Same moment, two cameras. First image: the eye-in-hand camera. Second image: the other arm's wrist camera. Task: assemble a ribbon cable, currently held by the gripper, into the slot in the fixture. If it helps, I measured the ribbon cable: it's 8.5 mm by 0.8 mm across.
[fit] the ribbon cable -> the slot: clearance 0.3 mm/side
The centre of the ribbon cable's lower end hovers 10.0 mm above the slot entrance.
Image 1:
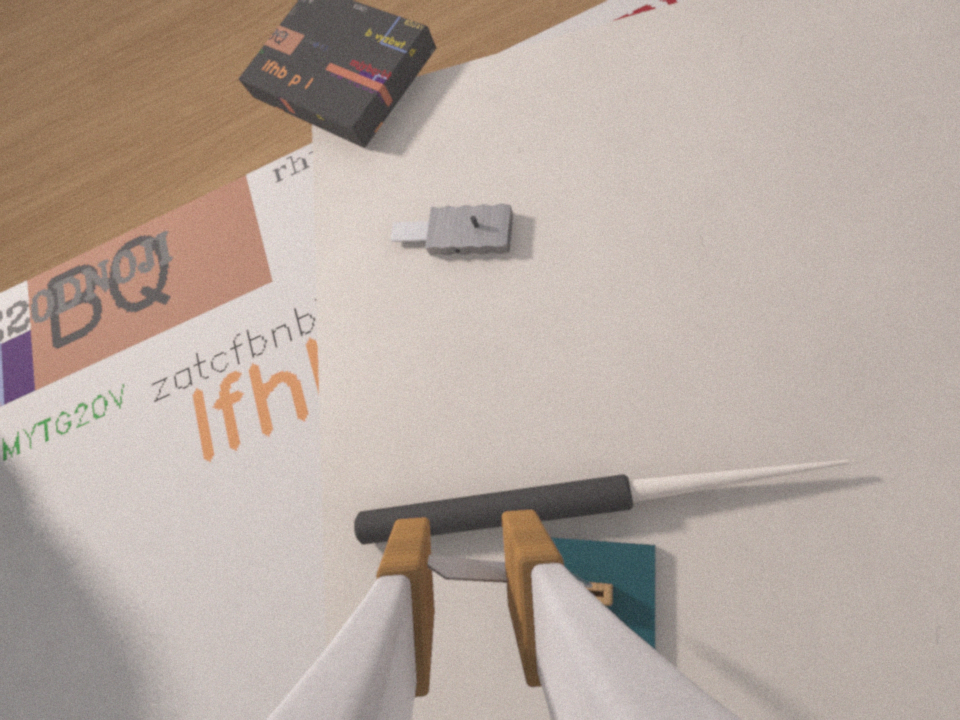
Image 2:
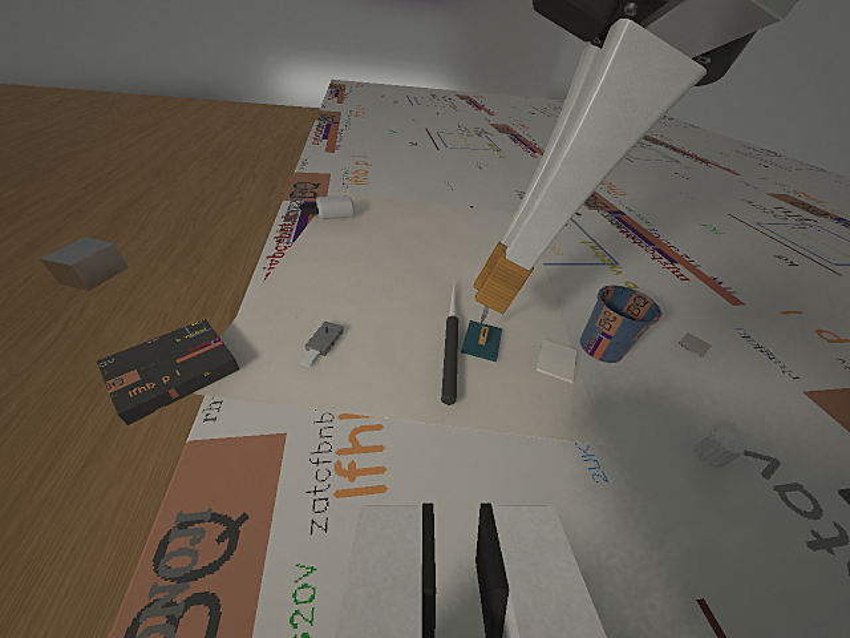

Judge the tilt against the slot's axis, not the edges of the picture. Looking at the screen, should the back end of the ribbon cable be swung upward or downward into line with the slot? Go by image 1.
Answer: downward

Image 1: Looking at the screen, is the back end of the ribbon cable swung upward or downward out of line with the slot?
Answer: upward

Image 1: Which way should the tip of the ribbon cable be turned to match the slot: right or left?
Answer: Left

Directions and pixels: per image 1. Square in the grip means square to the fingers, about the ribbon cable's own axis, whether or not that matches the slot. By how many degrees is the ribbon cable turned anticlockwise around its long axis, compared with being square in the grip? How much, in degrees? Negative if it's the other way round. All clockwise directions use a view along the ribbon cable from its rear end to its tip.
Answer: -33

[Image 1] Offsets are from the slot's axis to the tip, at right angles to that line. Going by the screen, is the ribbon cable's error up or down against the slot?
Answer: The error is up on the screen.

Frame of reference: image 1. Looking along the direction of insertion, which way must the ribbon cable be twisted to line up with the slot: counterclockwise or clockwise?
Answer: counterclockwise

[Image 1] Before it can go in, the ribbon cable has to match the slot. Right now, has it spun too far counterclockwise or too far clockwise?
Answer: clockwise
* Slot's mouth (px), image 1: (584, 592)
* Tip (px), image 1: (576, 577)
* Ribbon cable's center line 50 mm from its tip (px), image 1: (437, 566)
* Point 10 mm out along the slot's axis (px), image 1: (580, 593)
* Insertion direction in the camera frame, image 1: [0.24, 0.31, 0.92]
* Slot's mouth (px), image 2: (484, 332)
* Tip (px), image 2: (482, 321)
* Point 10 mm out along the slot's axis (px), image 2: (487, 321)
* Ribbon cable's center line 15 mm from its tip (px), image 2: (485, 310)
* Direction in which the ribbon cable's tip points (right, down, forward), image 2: [0.02, 0.47, 0.88]
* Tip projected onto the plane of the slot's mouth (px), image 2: (479, 331)
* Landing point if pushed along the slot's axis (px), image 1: (580, 577)

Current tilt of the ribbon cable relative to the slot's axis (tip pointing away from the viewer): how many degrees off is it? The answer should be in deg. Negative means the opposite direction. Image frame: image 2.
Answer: 21
